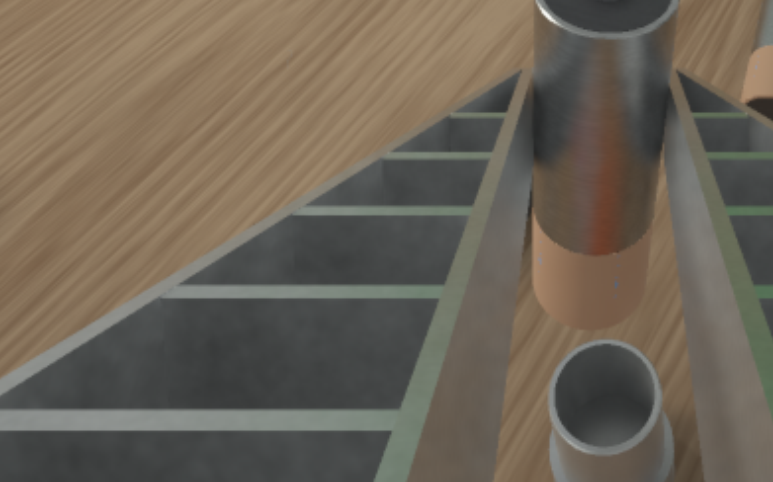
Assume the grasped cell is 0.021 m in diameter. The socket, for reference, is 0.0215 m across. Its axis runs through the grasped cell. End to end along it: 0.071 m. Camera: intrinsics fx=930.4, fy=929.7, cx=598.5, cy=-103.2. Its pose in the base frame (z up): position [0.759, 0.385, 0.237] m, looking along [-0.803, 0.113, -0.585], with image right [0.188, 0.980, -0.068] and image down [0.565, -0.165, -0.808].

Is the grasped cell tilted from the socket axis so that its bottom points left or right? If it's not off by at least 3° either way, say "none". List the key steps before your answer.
Bottom at (589, 278)
50 mm back along its center line: (601, 86)
If it were straight, that would be at (565, 93)
The difference has a component of 36.5 px right
At about 6.48 px/mm, that's 36.5 / 6.48 = 5.6 mm
Its tail end leans asin(5.6 / 50) = 6° that way, so its bottom points left
So: left
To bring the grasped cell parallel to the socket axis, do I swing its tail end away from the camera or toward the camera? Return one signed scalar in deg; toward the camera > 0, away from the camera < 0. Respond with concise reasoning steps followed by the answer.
Bottom at (589, 278)
50 mm back along its center line: (601, 86)
If it were straight, that would be at (565, 93)
The difference has a component of 3.7 px away from the camera
At about 4.85 px/mm, that's 3.7 / 4.85 = 0.8 mm
Its tail end leans asin(0.8 / 50) = 1° that way, so its bottom points toward the camera
So: 1
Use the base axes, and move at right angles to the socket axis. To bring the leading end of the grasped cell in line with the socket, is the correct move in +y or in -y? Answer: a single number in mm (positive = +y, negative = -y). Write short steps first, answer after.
Move right ≈ 0.0 mm, along [0.06, 1.00, 0.00]
Move away from the camera ≈ 0.0 mm, along [-1.00, 0.06, 0.00]
y: 0.0 × 1.0 + 0.0 × 0.06 = 0.0 mm
So: 0.0
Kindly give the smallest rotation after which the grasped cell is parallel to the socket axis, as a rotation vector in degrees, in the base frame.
[7, 0, 0]
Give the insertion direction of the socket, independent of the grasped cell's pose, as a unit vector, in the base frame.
[0.00, 0.00, -1.00]
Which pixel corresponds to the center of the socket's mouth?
(604, 393)
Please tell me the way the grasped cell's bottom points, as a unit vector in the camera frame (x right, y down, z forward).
[-0.04, 0.83, 0.56]
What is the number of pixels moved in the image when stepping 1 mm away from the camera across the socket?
4.8
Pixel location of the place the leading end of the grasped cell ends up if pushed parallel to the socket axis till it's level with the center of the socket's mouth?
(604, 393)
